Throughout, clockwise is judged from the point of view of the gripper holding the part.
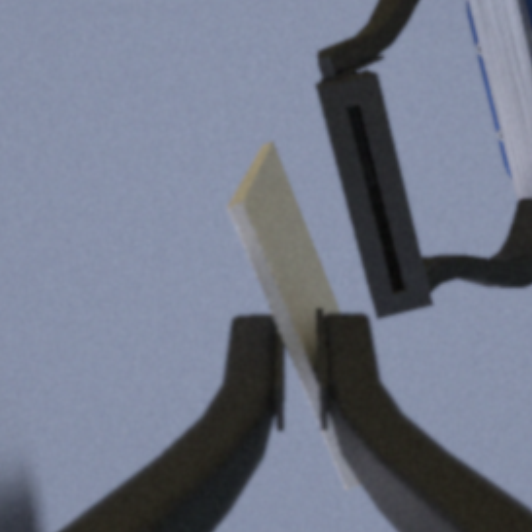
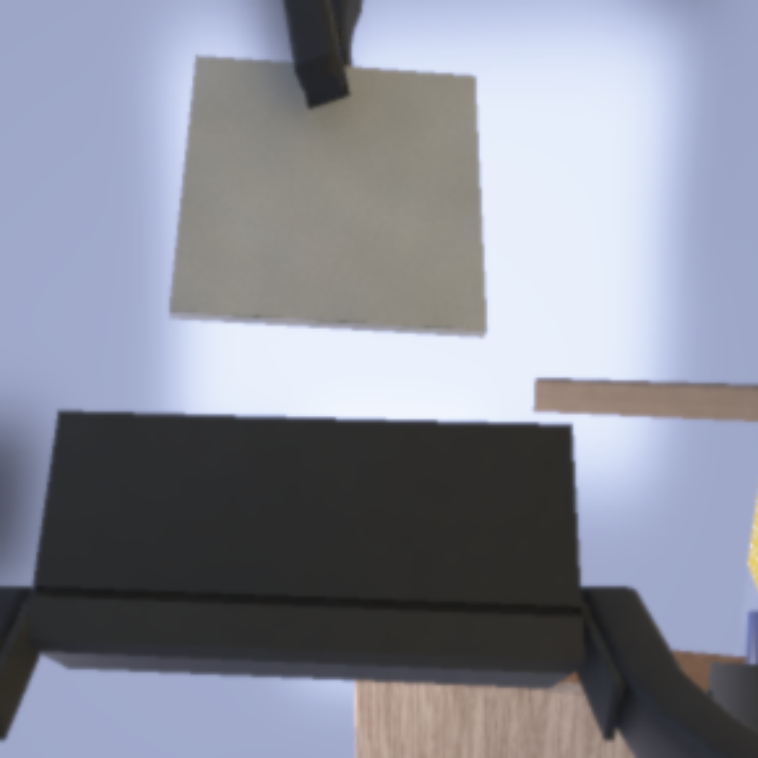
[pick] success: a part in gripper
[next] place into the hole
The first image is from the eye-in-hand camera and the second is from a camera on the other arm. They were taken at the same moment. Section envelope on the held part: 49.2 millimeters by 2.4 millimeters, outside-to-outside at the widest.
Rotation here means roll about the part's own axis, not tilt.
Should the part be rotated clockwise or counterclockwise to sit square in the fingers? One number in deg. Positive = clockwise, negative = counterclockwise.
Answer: 20
